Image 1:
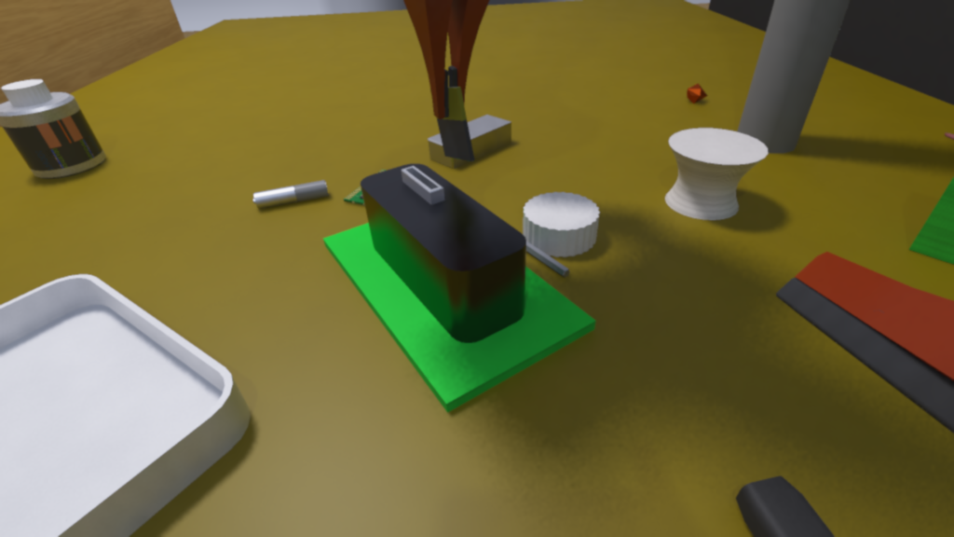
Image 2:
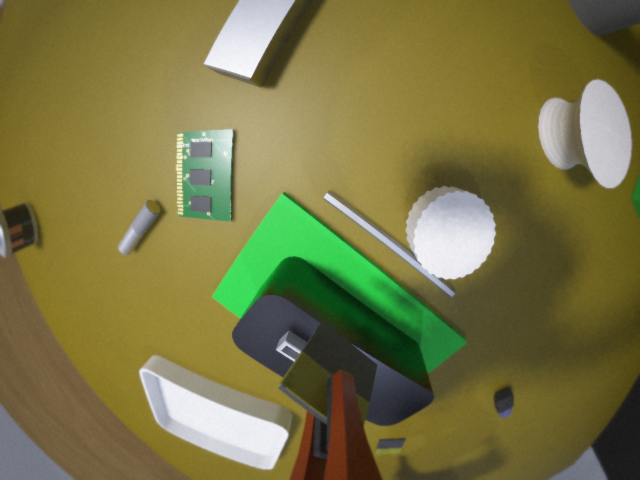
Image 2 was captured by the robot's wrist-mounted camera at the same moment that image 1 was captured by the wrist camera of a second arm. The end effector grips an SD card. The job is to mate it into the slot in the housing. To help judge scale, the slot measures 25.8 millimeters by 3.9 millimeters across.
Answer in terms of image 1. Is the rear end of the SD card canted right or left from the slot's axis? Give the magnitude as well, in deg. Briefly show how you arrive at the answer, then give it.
Leading end at [459, 158]
20 mm back along its center line: [450, 115]
If it were straight, that would be at [456, 116]
The difference has a component of 5.7 px left
At about 2.22 px/mm, that's 5.7 / 2.22 = 2.6 mm
Its rear end leans asin(2.6 / 20) = 7° that way, so its leading end points right
Answer: Left, 7°
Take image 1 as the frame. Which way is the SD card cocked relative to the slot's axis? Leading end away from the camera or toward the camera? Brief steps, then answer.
If it were straight, the SD card would be seen about 66° from end-on
It's seen about 77° from end-on
Its rear end leans 77 - 66 = 11° away from the camera, so its leading end points toward the camera
Answer: Toward
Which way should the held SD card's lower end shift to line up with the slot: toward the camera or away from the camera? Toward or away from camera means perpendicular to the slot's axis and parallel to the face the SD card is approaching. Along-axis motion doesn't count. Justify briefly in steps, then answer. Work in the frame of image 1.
Image 1: leading end at [459, 158], slot at [421, 178]
Image 2: leading end at [349, 344], slot at [311, 365]
Let g be the gap along the axis, d the offset away from image 1's camera, and s the offset to the right in image 1
s ≈ 18.5 mm
In image 1 it looks 7.2 mm out along the axis: 0.9 g + 0.43 d - 0.02 s = 7.2
In image 2 it looks -8.9 mm out along the axis: 0.73 g - 0.57 d - 0.37 s = -8.9
Solving: g = 4.1 mm, d = 8.9 mm
Answer: Toward
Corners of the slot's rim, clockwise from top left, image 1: [405, 169], [412, 167], [438, 187], [431, 189]
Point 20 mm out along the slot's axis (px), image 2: [303, 407]
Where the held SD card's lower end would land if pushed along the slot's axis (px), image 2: [349, 336]
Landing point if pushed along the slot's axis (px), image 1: [459, 166]
